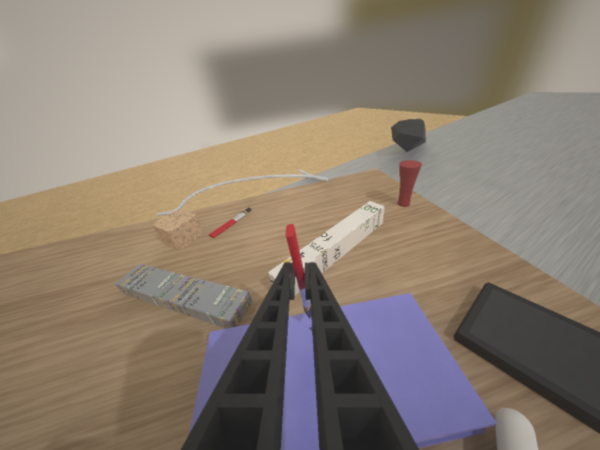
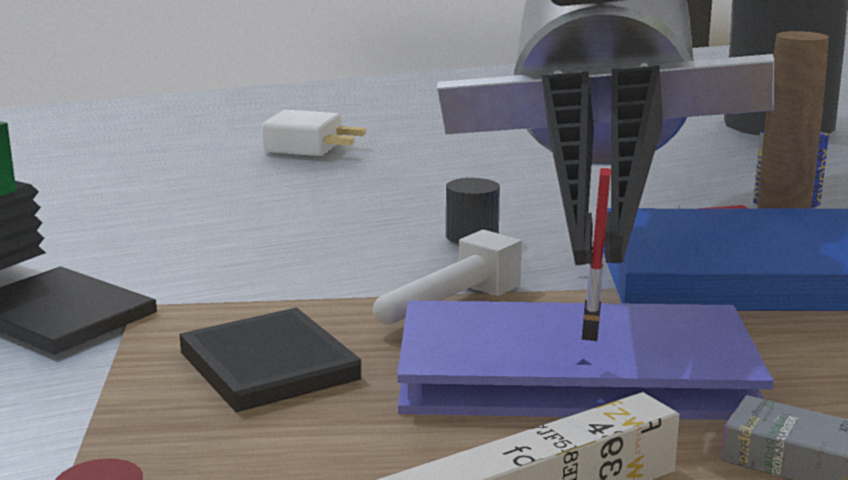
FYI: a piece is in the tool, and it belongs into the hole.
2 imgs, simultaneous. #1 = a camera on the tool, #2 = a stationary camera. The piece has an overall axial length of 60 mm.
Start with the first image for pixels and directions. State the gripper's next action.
Tilt the piece's back end 2° to the right, pivoting on its lower end. Turn it 8° anticlockwise, as seen from its back end. Move the piece 1.3 mm to the right and 3.1 mm toward the viewer. Then slide it straight in.
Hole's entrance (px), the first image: [314, 329]
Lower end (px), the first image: [309, 314]
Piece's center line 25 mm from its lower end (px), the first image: [302, 285]
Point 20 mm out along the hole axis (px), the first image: [310, 308]
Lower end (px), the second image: [589, 338]
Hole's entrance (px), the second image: [583, 362]
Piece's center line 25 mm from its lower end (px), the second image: [596, 271]
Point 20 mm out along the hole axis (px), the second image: [586, 309]
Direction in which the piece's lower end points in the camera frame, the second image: [-0.04, 0.94, 0.35]
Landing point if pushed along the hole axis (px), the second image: [588, 366]
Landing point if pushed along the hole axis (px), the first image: [311, 324]
